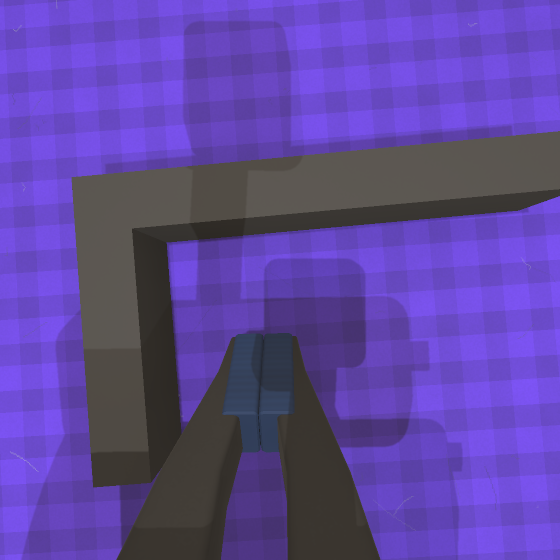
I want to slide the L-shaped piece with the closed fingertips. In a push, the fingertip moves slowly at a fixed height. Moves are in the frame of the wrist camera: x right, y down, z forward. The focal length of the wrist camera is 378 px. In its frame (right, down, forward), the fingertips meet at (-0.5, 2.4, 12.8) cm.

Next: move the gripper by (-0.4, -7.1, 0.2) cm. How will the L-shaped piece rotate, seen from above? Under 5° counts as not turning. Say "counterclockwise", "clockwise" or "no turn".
no turn

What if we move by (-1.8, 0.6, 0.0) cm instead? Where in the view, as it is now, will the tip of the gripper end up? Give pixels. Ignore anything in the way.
(212, 369)

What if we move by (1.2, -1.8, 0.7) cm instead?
(300, 297)
